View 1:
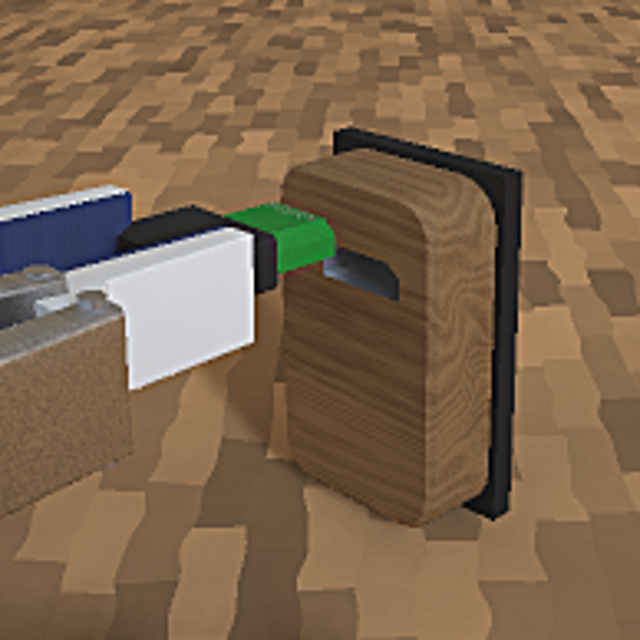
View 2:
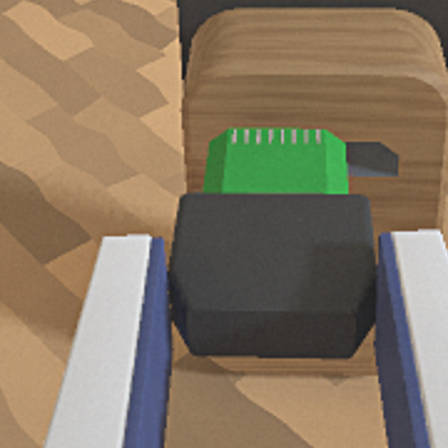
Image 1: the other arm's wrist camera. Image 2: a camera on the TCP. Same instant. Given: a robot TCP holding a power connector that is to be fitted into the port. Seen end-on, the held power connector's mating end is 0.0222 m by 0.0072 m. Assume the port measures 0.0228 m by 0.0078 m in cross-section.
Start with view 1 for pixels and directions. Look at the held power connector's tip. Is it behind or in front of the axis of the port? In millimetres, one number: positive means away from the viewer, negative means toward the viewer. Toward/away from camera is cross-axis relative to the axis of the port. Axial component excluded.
+4.6
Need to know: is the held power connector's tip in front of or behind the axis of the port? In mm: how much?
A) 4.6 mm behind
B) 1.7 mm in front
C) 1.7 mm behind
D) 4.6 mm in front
A
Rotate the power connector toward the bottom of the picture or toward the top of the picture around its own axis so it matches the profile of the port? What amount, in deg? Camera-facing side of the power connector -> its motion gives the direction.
0°
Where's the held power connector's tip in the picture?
[299, 225]
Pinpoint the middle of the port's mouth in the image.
[360, 270]
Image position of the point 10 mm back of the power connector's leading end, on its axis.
[262, 236]
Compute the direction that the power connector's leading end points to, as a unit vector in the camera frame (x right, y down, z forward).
[0.66, -0.16, 0.73]
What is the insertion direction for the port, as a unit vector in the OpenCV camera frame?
[0.65, -0.17, 0.74]
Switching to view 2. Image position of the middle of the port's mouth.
[333, 158]
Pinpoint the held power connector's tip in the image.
[276, 145]
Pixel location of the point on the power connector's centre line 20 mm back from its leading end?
[274, 233]
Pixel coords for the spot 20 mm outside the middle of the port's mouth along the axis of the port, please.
[338, 242]
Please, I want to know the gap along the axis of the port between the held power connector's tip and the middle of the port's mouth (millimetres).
8.0
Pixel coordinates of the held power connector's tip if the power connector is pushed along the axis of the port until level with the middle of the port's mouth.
[277, 115]
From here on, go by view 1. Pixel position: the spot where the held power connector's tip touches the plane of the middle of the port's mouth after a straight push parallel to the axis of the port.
[327, 217]
